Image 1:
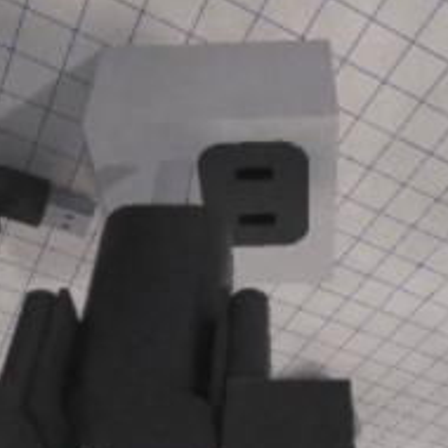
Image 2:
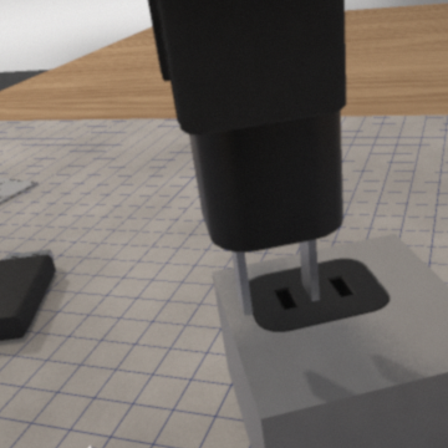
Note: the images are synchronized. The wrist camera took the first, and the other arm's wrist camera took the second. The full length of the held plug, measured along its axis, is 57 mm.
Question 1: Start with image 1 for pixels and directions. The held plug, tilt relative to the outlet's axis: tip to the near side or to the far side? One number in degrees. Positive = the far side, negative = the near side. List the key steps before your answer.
If it were straight, the held plug would be seen about 39° from end-on
It's seen about 39° from end-on
Its rear end leans 39 - 39 = 0°
So: 0
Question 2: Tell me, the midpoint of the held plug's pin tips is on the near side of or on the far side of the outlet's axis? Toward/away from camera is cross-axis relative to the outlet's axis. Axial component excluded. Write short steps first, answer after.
Image 1: tip at (180,188), outlet at (255,198)
Image 2: tip at (278,300), outlet at (314,292)
Let g be the gap along the axis, d the offset away from image 1's camera, and s the offset to the right in image 1
s ≈ -15.7 mm
In image 1 it looks -1.8 mm out along the axis: 0.63 g + 0.77 d + 0.06 s = -1.8
In image 2 it looks -6.8 mm across the axis (right is positive): 0.99 d - 0.14 s = -6.8
Solving: g = 9.7 mm, d = -9.1 mm
So: Near side
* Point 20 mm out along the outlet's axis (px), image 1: (255,261)
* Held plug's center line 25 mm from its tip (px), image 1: (166,277)
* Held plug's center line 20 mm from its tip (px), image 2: (268,204)
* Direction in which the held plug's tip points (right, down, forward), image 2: [0.09, 0.85, 0.52]
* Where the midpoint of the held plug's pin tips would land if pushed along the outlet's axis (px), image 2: (282,341)
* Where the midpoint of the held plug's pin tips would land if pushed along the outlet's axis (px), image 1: (183,158)
